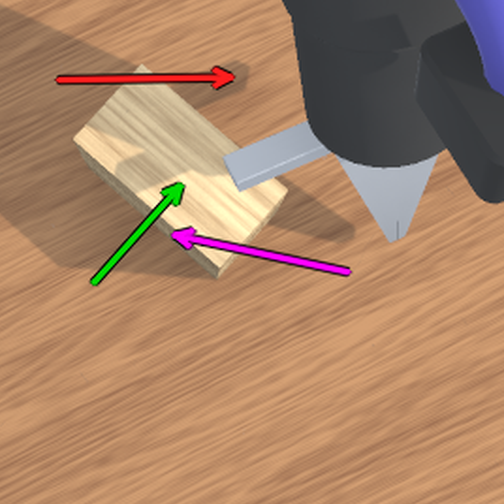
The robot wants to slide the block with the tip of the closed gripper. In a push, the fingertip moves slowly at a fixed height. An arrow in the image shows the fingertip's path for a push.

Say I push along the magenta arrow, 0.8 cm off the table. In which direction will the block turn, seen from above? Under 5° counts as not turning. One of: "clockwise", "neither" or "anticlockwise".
clockwise
